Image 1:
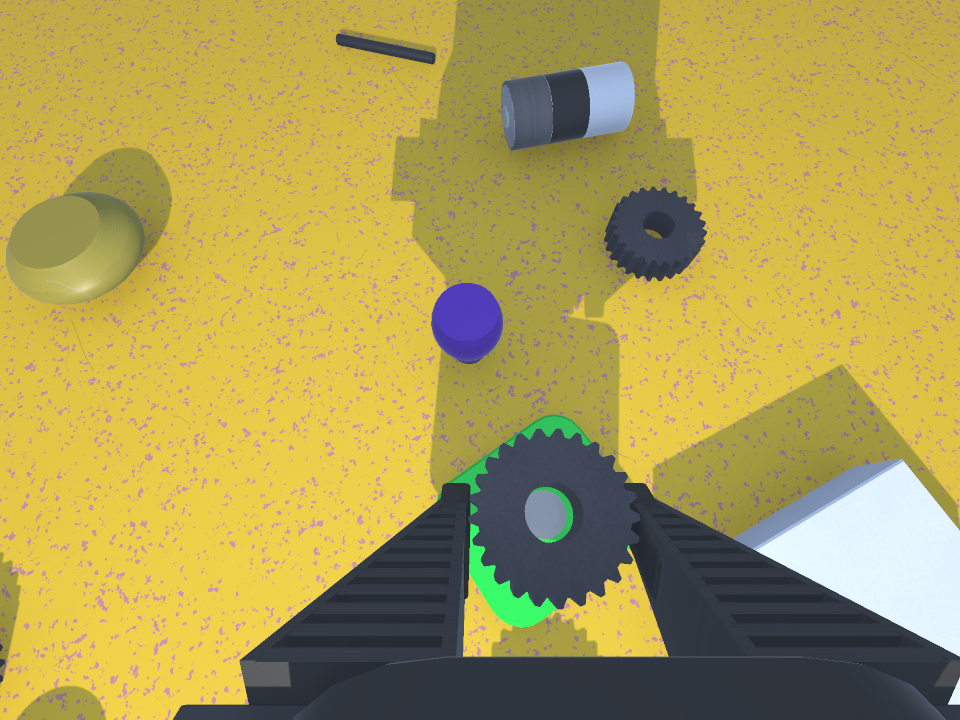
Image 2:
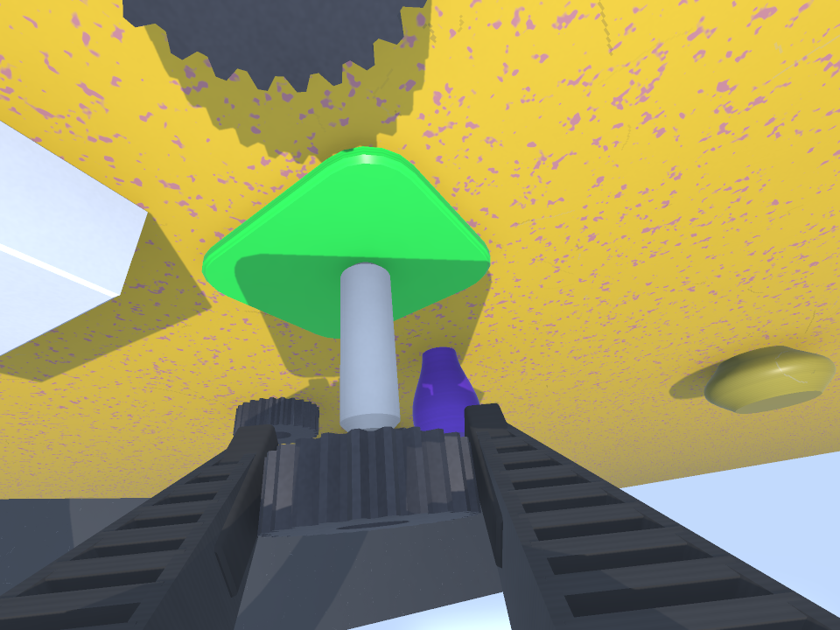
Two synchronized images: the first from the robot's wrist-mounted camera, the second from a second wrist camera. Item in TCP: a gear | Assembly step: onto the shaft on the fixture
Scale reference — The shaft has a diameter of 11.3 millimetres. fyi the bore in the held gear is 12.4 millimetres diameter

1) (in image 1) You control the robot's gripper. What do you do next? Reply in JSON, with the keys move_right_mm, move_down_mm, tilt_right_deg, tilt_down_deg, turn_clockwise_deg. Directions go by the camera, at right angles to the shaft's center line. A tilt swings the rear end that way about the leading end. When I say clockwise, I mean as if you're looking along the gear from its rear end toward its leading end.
{"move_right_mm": 0.0, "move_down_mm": -0.1, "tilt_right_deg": 0, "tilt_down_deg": 0, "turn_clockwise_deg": 0}
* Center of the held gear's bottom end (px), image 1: (546,514)
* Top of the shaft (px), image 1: (544,514)
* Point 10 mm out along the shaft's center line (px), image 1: (550,512)
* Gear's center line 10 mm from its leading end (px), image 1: (553,513)
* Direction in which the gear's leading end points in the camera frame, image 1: [0.00, 0.34, 0.94]
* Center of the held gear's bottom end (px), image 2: (371,454)
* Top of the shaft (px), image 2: (370,433)
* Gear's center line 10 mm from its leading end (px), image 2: (373,515)
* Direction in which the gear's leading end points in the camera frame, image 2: [-0.10, -0.86, 0.50]
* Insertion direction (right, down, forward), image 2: [-0.10, -0.86, 0.50]
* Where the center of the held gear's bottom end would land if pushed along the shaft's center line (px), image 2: (370,433)
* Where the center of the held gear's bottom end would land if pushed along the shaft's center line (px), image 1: (544,514)
